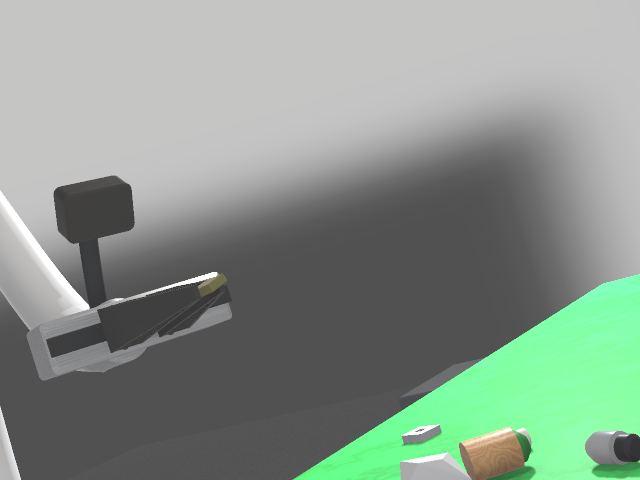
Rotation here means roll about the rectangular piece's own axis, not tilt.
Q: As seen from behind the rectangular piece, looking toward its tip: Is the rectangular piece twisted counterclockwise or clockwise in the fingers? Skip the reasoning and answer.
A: clockwise
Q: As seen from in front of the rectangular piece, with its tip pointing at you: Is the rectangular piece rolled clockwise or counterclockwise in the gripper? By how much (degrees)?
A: 19 degrees counterclockwise
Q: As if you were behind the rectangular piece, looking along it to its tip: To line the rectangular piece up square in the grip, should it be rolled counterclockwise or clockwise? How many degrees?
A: 19 degrees counterclockwise
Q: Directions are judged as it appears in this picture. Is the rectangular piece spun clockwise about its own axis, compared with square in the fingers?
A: no
